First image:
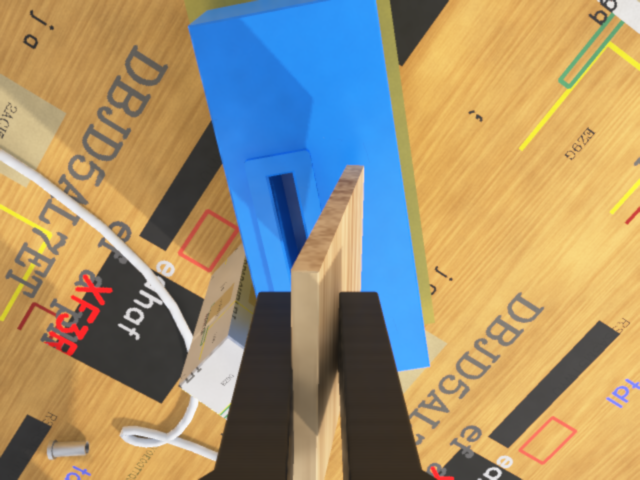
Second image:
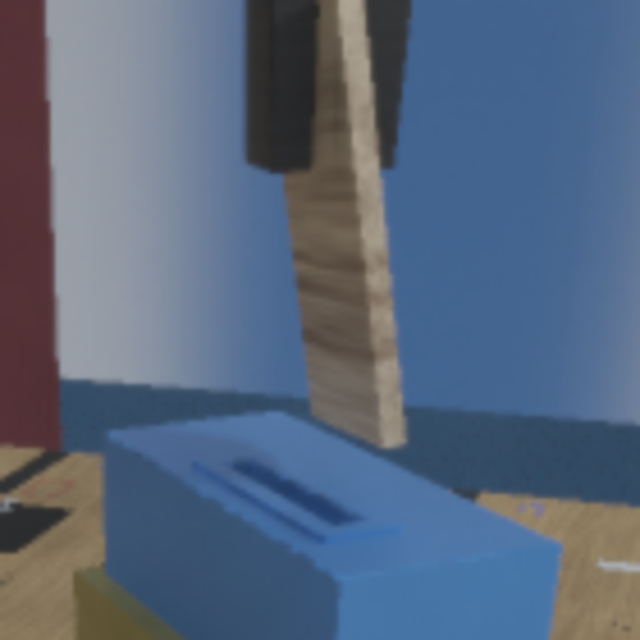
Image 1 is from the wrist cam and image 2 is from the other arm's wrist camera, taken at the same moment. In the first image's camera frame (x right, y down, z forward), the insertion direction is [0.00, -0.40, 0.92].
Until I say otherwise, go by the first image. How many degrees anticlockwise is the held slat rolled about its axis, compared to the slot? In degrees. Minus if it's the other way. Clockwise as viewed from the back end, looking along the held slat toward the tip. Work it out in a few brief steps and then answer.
Across its tip, its midline runs from (345, 246) to (361, 247)
Matched to the slot, that would run from (345, 248) to (361, 246)
So it's rolled about 11° clockwise
=> -11
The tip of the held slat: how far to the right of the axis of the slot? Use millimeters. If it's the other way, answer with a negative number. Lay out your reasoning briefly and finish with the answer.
Tip at (353, 247), slot at (297, 252)
Gap along the axis ≈ 8.8 mm
Pushed straight in, it lands at (352, 232)
Its miss has a component of 55.1 px to the right
Scale that way ≈ 3.85 px/mm
Offset = 55.1 / 3.85 = 14.3 mm
=> +14.3
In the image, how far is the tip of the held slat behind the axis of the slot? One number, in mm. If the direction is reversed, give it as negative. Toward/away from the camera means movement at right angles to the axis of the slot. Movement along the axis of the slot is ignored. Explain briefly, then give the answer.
The first image: tip at (353, 247), slot at (297, 252)
The second image: tip at (356, 429), slot at (291, 489)
Let g be the gap along the axis, d the offset away from the first image's camera, and s the offset to the right in the first image
s ≈ 14.3 mm
In the first image it looks -2.3 mm out along the axis: 0.43 g + 0.9 d - 0.08 s = -2.3
In the second image it looks 11.1 mm out along the axis: 0.96 g - 0.26 d + 0.09 s = 11.1
Solving: g = 8.7 mm, d = -5.5 mm
=> -5.5
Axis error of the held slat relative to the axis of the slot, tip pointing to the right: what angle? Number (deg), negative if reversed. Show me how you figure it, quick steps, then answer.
Tip at (353, 247)
50 mm back along its center line: (324, 337)
If it were straight, that would be at (366, 362)
The difference has a component of 41.7 px to the left
At about 5.52 px/mm, that's 41.7 / 5.52 = 7.6 mm
Its back end leans asin(7.6 / 50) = 9° that way, so its tip points to the right
=> +9
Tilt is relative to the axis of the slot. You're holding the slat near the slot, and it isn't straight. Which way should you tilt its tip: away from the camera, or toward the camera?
toward
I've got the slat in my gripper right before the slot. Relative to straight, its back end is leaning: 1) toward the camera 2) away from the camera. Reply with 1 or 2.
1
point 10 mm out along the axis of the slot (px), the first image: (296, 269)
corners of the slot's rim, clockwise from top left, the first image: (268, 177), (292, 173), (324, 321), (301, 325)
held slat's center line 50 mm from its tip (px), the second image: (323, 137)
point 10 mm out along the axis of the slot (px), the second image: (293, 435)
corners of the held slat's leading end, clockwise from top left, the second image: (311, 416), (331, 412), (406, 444), (384, 449)
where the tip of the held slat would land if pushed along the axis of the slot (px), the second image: (353, 476)
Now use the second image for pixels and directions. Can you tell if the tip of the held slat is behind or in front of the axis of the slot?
behind
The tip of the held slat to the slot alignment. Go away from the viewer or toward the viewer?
toward
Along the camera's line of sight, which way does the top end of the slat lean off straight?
Away from the camera
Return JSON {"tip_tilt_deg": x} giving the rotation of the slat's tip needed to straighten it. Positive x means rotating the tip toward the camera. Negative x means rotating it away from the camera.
{"tip_tilt_deg": -2}
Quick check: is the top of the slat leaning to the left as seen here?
Yes.
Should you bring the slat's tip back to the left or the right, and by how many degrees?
The left, 10°
